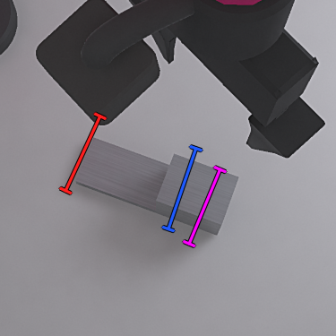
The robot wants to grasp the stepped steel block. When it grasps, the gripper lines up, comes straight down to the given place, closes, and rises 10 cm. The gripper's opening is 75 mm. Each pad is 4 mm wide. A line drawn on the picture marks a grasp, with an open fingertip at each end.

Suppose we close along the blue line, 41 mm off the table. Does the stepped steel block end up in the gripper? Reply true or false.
true
